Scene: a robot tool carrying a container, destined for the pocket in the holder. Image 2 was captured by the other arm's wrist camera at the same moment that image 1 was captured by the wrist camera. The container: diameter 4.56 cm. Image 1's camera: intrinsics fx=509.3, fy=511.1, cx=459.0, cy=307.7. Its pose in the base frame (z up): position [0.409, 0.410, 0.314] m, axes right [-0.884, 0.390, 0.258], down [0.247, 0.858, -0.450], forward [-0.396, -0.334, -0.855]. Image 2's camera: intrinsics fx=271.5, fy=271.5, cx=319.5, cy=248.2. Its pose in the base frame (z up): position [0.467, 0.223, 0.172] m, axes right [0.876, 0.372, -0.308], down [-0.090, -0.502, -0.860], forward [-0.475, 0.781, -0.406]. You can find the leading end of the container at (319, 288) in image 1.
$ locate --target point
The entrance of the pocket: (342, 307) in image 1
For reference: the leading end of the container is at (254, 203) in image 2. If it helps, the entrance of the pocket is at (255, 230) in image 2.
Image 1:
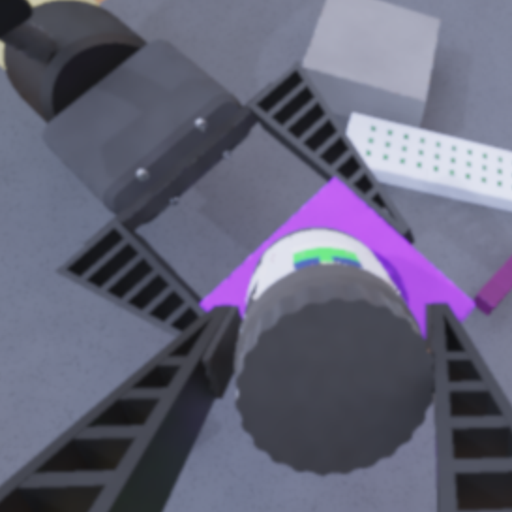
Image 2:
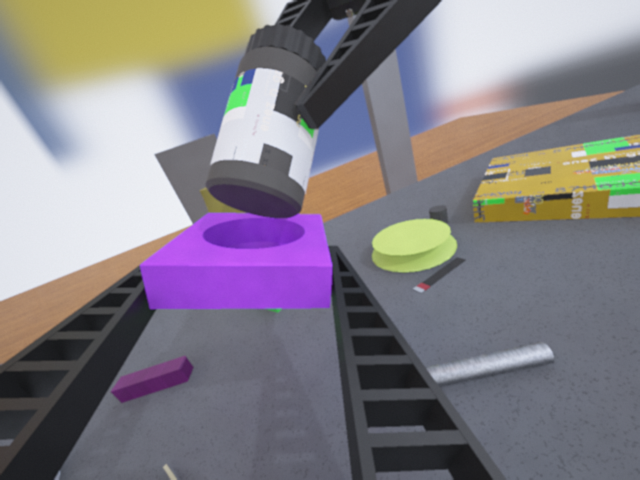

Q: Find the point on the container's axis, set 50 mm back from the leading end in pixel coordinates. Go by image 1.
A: (330, 341)

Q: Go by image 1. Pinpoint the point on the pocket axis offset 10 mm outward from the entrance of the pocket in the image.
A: (338, 302)

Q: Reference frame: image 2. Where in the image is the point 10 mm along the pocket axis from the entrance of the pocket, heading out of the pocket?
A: (254, 212)

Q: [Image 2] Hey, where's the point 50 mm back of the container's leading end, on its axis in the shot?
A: (276, 112)

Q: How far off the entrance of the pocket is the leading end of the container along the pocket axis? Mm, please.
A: 16 mm

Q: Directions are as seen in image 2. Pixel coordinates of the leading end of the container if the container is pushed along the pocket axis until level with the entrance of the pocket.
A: (256, 235)

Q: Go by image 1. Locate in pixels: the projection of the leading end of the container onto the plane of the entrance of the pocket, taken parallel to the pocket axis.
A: (327, 297)

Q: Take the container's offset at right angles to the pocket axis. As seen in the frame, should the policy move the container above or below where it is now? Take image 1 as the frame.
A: Below

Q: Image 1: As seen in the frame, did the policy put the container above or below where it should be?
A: Above

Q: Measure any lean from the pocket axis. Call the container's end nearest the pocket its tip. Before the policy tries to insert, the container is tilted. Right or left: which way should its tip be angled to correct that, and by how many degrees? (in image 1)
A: Right, 15 degrees

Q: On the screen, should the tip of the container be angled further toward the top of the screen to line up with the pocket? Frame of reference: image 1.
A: No

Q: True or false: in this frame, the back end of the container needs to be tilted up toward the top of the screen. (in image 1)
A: True
